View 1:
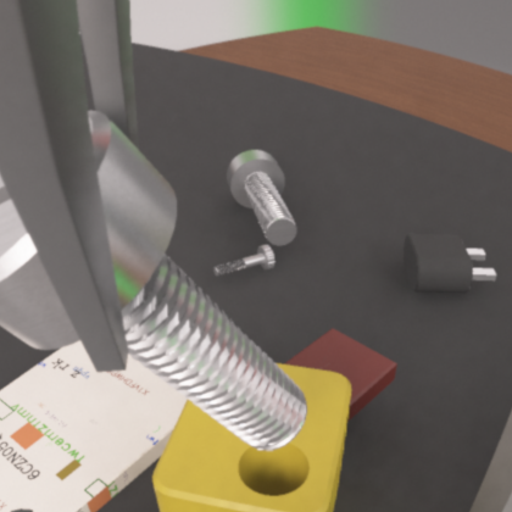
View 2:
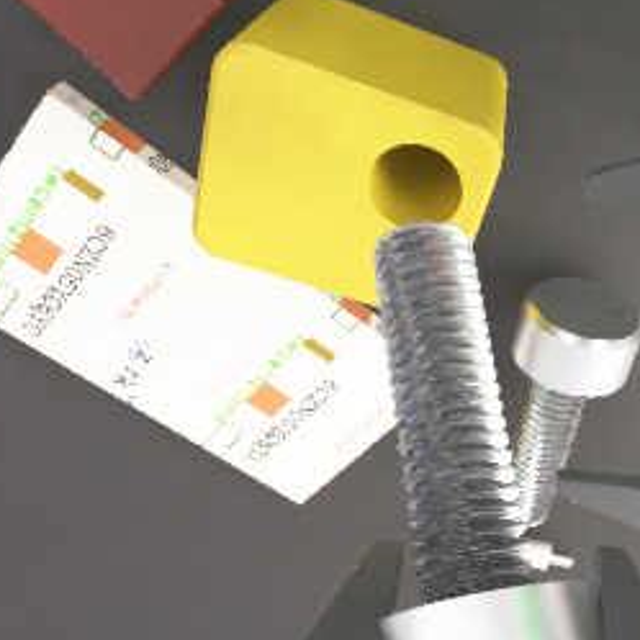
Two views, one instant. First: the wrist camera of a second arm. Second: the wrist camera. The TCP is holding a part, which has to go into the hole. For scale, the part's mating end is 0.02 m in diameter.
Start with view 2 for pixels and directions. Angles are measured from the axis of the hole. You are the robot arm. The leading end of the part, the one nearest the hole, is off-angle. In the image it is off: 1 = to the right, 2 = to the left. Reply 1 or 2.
2

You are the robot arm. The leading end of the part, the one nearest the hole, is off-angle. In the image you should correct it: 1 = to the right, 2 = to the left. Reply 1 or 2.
1

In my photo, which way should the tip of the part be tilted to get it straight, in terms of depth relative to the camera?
Away from the camera

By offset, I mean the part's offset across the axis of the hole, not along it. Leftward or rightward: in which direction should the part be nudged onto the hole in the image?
Leftward

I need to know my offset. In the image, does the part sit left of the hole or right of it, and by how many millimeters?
Right of it, 4 mm
